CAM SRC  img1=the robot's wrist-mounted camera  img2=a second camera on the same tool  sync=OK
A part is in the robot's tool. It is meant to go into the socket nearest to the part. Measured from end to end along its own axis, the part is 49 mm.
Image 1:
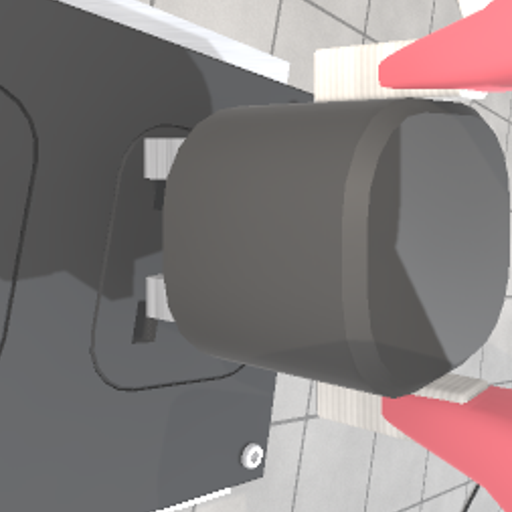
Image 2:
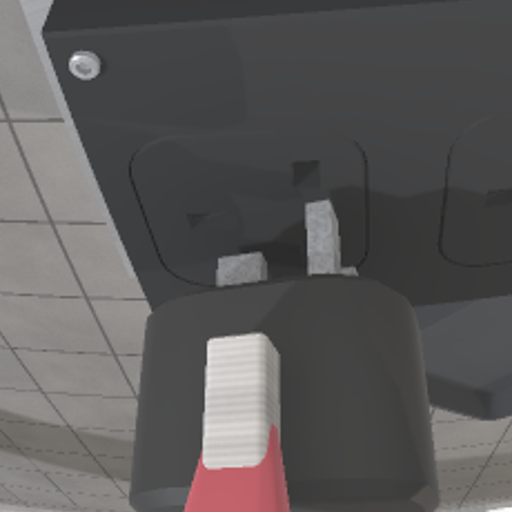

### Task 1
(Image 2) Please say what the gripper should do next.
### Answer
Swing the part's rear end 2° to the near side, pivoting on its tip. Turn it 10° clockwise, as seen from its rear end. Move the part 5 mm left and 6 mm to the near side. Then guide it straight in.
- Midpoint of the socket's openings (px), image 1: x=200, y=257
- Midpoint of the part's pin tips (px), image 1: x=199, y=220
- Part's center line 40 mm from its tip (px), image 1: x=393, y=235
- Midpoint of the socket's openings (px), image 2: x=255, y=218
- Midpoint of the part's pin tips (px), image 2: x=283, y=252
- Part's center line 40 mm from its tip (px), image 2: x=286, y=468
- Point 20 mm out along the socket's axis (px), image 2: x=254, y=317
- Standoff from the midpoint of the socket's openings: 3 mm
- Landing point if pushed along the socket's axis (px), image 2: x=282, y=238
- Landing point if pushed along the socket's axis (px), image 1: x=187, y=219
